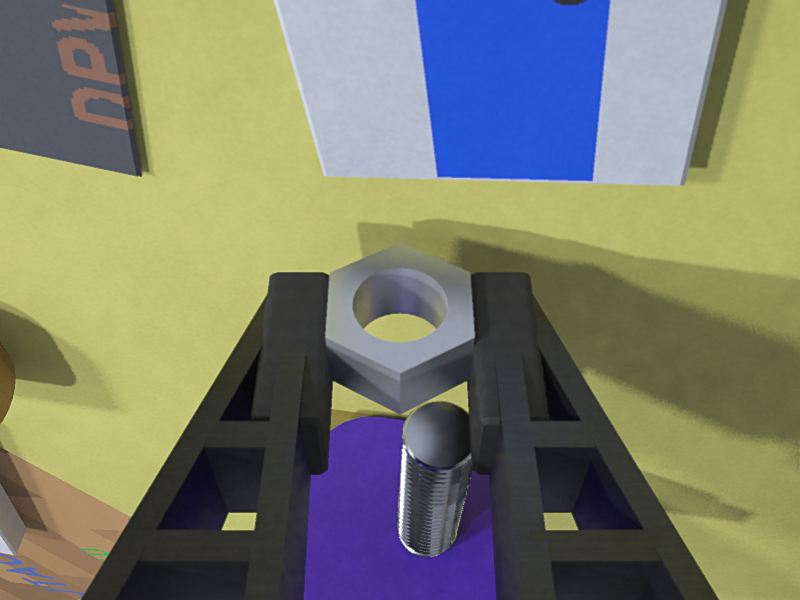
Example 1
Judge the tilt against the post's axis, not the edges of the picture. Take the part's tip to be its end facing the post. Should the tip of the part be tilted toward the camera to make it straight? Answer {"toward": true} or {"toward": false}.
{"toward": false}

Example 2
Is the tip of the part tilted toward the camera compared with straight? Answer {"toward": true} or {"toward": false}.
{"toward": true}

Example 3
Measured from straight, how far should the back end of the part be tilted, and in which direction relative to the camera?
6°, toward the camera

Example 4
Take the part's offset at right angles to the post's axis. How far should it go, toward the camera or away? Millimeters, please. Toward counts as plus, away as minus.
+4.8 mm

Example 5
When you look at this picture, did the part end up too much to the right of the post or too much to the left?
left

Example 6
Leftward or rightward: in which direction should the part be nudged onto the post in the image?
Rightward

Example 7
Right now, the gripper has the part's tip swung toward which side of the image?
Right

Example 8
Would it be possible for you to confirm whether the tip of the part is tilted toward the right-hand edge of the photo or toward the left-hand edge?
It is tilted toward the right-hand edge.
